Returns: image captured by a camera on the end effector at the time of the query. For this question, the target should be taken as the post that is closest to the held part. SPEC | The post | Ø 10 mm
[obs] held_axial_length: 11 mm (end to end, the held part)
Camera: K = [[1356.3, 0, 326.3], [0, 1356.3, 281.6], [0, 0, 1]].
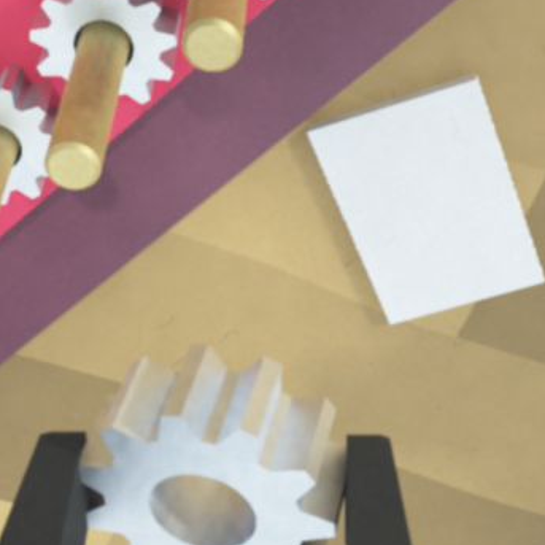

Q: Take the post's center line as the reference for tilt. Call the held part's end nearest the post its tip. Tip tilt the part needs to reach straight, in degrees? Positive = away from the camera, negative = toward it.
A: +3°

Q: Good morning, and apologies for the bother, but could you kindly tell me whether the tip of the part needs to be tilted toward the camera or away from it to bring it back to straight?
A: Away

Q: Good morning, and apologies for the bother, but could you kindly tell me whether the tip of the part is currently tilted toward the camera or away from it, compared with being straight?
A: Toward

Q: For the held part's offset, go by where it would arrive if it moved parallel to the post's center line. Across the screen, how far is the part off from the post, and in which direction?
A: 7.8 mm to the right

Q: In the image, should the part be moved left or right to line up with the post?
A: Left

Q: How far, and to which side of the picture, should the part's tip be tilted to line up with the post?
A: 11° to the left

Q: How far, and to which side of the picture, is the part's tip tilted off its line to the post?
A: 11° to the right

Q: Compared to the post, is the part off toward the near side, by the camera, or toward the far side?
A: Toward the far side, 2.1 mm.

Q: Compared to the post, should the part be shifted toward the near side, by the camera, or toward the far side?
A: Toward the near side, 2.1 mm.
